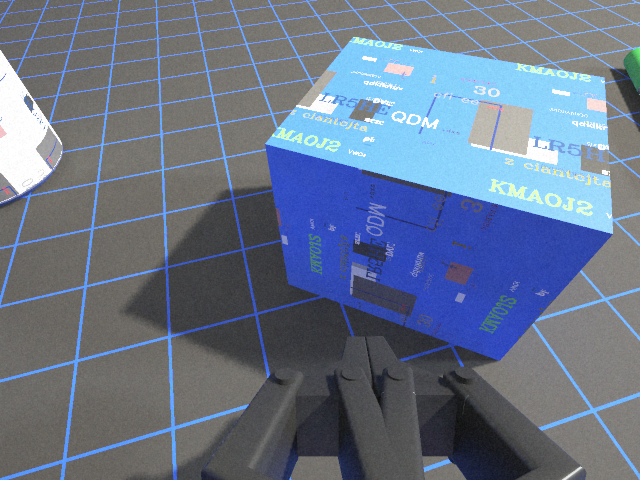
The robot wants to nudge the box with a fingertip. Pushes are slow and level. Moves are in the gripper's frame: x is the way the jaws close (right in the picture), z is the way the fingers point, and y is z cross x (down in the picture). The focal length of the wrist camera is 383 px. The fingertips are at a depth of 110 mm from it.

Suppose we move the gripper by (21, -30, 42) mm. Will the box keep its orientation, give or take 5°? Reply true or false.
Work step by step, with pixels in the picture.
The push goes from (364, 361) to (410, 224).
In the picture, it goes mostly up.
The center of mass is at (424, 194).
The push's line passes through the center of mass.
Pushing up, through the center of mass, slides it with almost no turn.
Answer: true
